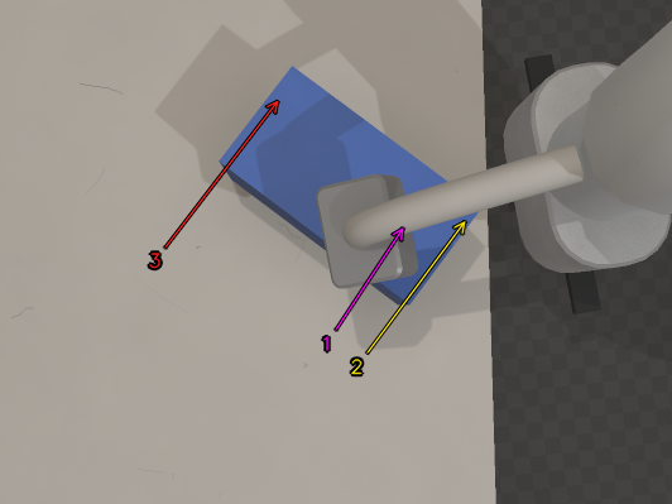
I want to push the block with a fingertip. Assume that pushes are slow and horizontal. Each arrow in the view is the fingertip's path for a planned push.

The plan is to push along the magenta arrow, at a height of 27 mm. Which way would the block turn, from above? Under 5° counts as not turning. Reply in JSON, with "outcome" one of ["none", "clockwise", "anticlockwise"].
{"outcome": "anticlockwise"}
